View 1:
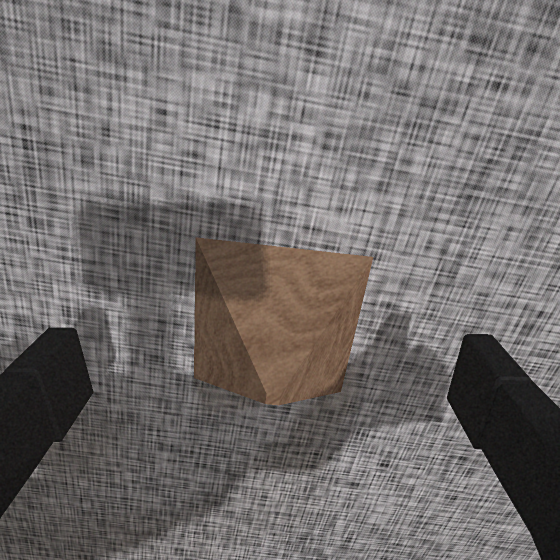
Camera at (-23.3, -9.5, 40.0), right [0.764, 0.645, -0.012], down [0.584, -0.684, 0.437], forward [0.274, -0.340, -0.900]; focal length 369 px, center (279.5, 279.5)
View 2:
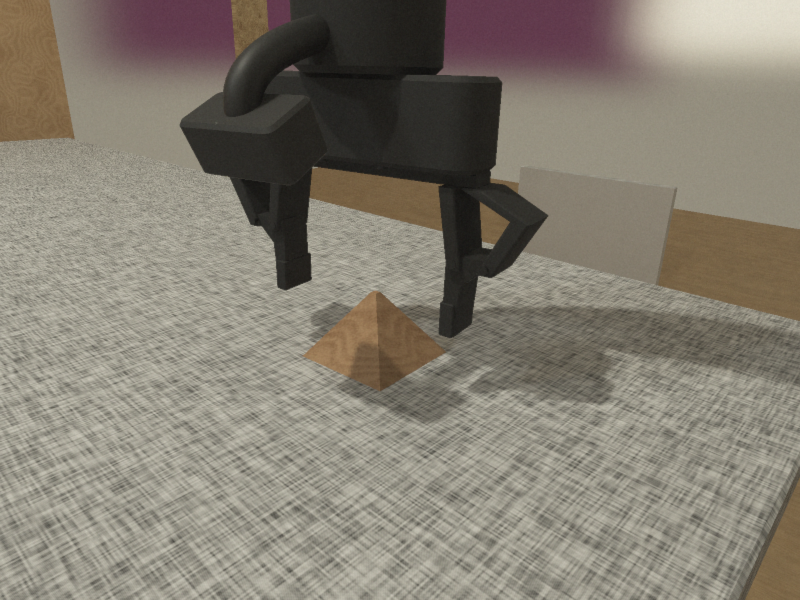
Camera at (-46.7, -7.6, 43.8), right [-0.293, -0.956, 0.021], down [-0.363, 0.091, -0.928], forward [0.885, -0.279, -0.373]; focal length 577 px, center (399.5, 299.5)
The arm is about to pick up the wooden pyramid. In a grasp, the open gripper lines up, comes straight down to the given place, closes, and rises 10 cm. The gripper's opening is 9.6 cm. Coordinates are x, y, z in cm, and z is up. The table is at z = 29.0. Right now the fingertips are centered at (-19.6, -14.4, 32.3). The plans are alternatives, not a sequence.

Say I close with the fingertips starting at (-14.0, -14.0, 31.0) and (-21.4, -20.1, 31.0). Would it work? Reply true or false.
false

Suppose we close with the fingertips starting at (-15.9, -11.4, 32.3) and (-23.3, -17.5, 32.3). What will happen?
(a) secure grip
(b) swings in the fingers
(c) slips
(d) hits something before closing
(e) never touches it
c
